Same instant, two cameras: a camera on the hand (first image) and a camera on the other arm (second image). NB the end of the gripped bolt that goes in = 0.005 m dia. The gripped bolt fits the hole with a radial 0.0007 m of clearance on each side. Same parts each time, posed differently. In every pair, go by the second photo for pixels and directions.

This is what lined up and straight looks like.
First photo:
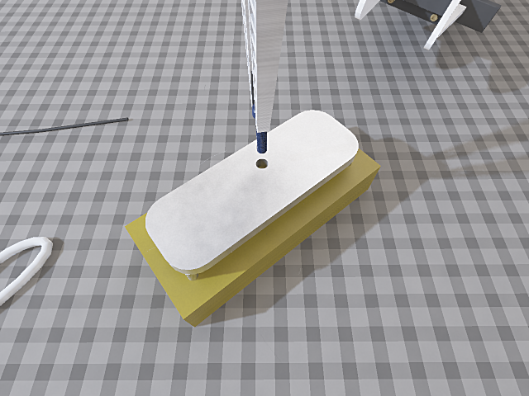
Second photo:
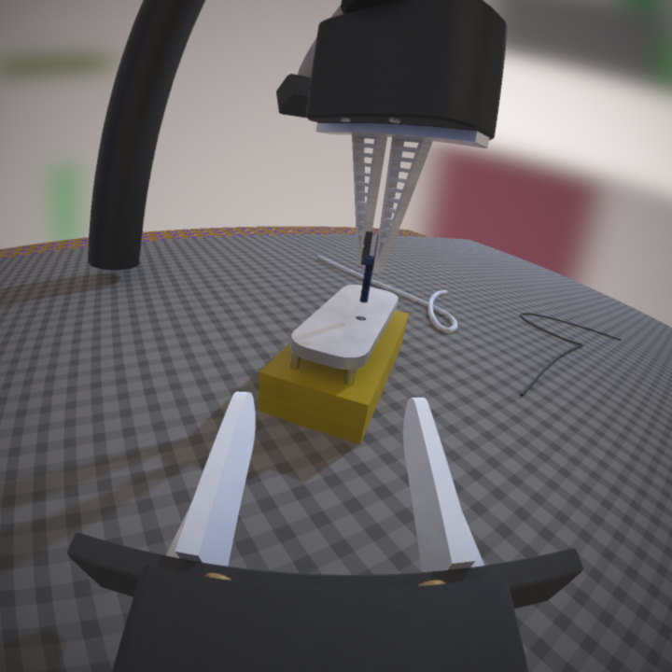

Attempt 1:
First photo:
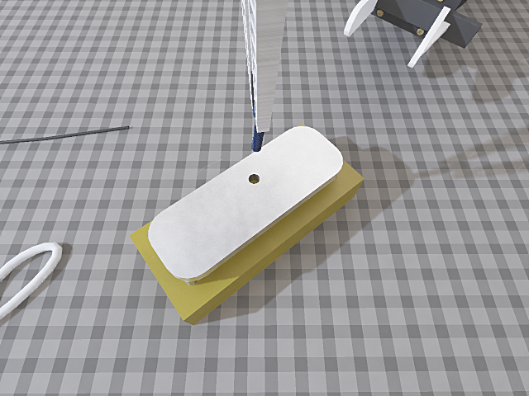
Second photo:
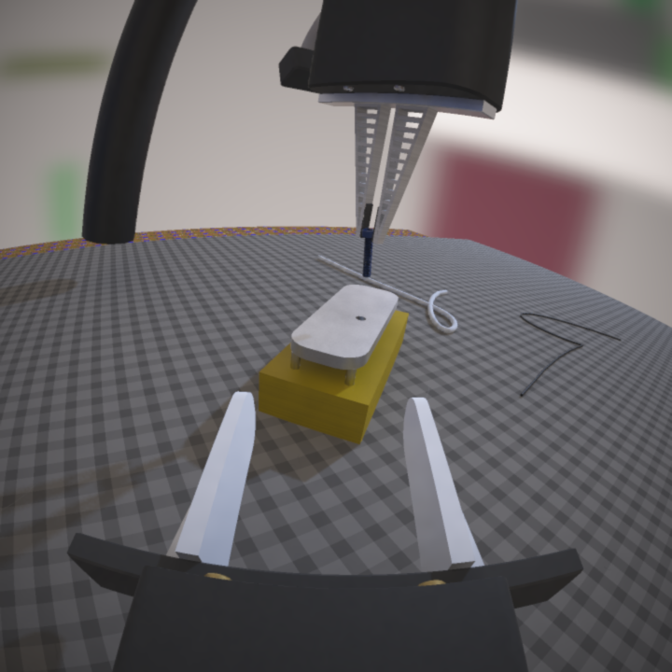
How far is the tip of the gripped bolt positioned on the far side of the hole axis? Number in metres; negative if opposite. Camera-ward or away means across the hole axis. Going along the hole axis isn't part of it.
-0.0016

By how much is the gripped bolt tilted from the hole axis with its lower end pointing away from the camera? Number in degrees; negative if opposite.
5
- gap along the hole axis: 0.0270 m
